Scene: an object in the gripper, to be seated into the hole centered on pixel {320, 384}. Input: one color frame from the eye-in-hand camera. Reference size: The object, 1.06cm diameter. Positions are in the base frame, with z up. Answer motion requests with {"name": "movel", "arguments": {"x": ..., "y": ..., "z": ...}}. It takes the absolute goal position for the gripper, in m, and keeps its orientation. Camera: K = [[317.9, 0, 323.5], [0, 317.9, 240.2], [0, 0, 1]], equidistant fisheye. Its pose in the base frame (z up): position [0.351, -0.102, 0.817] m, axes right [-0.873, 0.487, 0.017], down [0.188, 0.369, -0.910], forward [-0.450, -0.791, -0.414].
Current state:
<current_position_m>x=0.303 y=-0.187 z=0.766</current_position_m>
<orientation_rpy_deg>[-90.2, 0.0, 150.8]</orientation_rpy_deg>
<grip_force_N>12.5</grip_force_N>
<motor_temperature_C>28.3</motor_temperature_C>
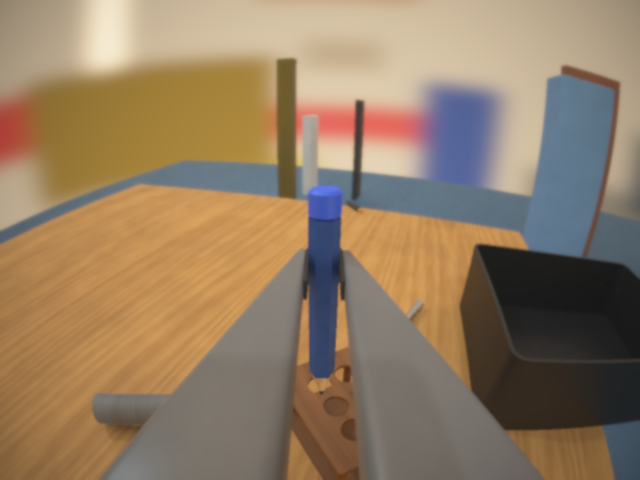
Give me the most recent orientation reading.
[-90.2, 0.0, 150.8]

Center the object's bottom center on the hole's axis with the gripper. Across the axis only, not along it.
{"name": "movel", "arguments": {"x": 0.296, "y": -0.200, "z": 0.766}}
